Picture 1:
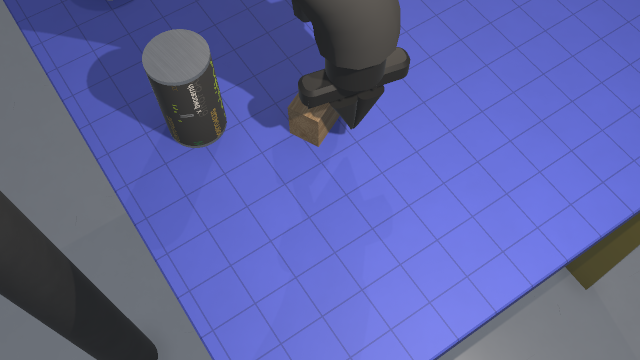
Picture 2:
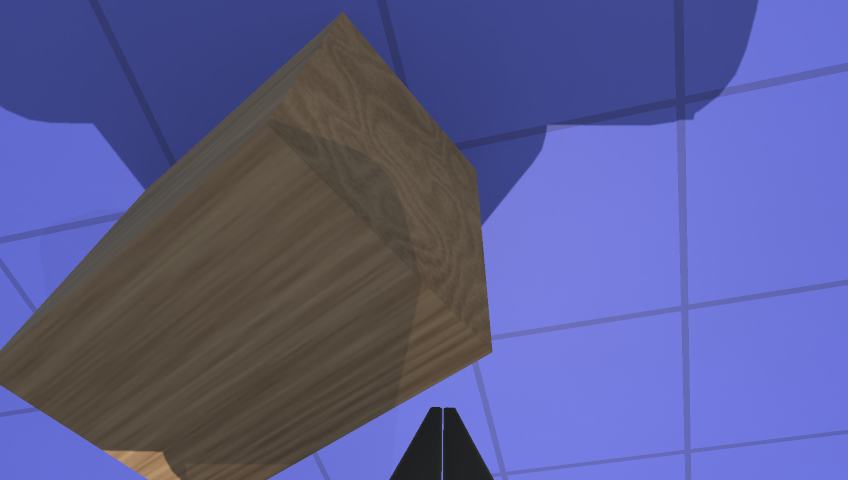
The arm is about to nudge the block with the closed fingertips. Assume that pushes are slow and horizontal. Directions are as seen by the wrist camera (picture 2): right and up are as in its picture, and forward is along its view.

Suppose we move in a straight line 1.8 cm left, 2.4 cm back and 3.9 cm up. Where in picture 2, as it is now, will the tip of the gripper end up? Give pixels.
(327, 206)

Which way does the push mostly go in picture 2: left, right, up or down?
up

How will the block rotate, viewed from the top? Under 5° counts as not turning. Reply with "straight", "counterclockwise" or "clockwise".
counterclockwise
